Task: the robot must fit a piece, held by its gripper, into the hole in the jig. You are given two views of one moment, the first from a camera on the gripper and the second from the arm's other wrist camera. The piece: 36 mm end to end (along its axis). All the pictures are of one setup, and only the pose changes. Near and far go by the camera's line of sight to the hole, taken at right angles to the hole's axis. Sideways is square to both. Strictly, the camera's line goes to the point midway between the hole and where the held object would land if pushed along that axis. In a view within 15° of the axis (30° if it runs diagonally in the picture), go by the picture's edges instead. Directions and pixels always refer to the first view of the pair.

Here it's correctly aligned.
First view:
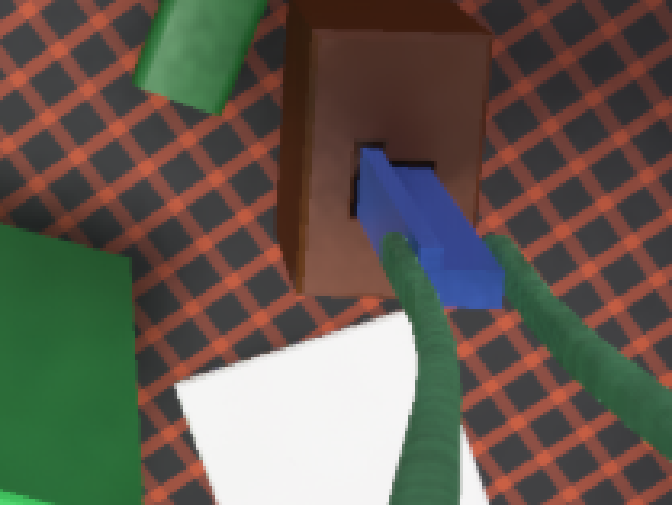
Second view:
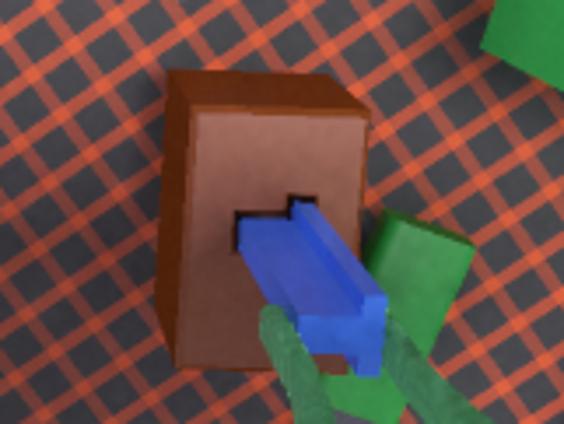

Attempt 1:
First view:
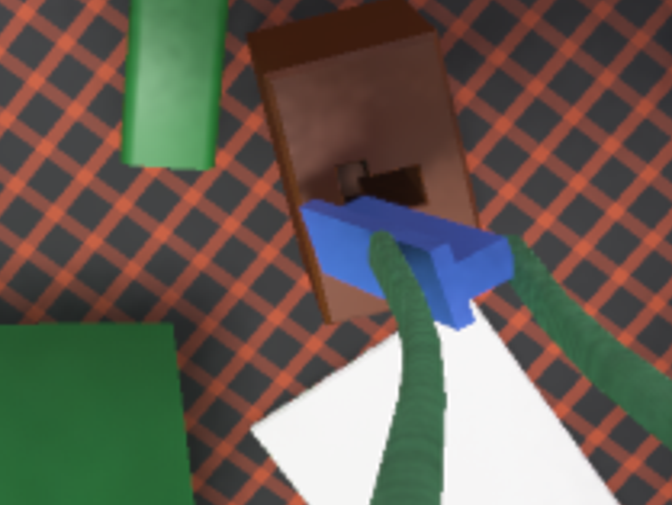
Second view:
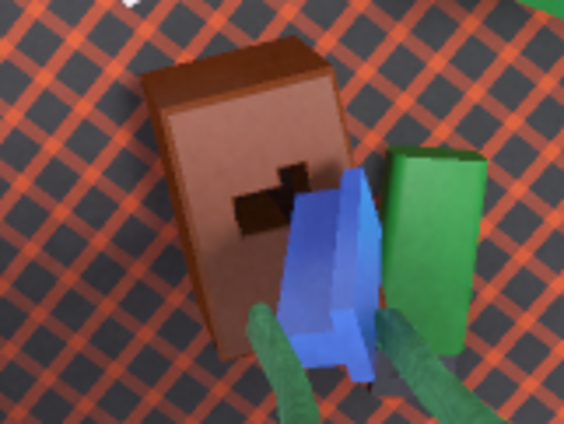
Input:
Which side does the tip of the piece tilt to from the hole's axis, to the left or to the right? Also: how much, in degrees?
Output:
21 degrees left
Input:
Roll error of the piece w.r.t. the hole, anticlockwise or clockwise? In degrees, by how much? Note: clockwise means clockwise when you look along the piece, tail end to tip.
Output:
4 degrees anticlockwise
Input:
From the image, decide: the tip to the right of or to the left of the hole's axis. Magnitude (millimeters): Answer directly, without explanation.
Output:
8.0 mm left
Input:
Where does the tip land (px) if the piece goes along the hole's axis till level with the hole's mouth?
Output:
(334, 210)

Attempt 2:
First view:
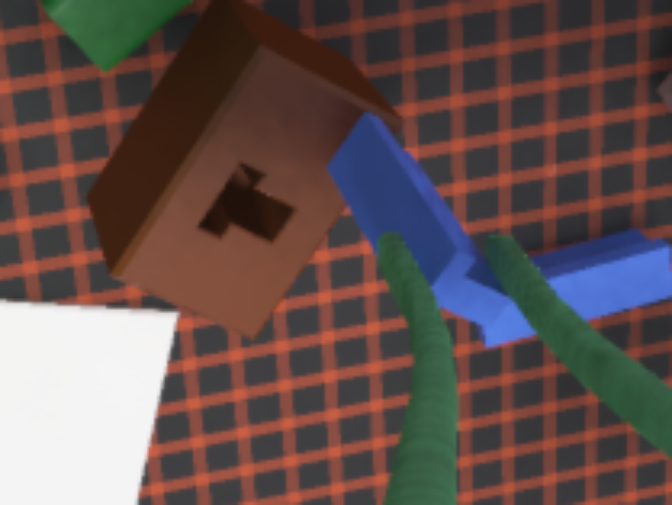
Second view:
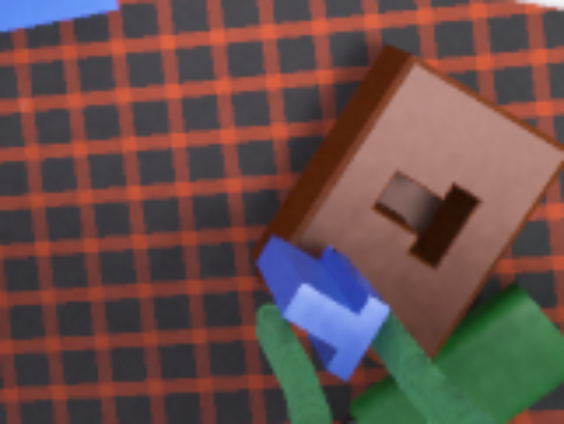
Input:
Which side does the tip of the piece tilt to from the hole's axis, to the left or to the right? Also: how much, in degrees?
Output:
3 degrees right
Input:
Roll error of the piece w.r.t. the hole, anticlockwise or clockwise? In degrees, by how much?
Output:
2 degrees anticlockwise
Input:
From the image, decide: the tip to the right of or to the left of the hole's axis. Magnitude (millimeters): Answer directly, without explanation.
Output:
20.3 mm right
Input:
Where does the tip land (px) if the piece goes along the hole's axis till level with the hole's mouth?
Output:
(372, 150)
